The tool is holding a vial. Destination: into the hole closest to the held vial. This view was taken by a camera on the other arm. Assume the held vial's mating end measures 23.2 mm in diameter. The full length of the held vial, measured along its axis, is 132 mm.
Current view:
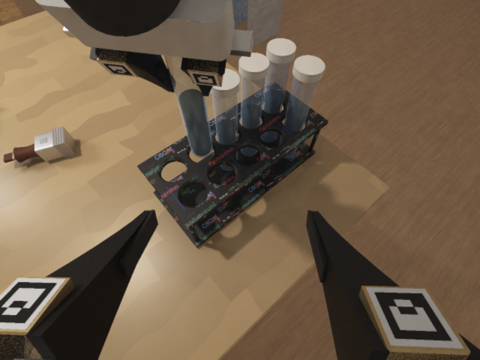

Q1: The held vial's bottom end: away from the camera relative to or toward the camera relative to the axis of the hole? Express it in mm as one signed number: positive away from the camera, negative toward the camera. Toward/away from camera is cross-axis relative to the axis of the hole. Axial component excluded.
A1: 1.6

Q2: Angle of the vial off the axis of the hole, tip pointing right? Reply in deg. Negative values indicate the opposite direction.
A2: 0.5

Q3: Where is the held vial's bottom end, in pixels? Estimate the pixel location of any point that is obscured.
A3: (202, 149)

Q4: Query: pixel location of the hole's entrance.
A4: (201, 151)

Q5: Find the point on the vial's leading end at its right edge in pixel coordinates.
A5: (211, 147)

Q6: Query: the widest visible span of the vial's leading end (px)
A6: 20 px

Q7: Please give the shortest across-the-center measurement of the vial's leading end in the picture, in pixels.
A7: 16 px

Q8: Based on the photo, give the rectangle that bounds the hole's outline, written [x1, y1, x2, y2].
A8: [188, 141, 214, 161]

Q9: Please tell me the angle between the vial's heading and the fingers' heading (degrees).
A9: 25.9 deg

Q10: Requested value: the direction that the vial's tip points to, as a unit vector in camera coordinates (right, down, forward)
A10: [0.00, 0.48, 0.88]

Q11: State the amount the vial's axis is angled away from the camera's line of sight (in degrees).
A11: 36.4 deg

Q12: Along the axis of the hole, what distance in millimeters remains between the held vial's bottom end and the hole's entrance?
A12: 0.7 mm

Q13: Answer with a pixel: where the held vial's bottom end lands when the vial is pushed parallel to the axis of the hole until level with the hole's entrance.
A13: (202, 149)
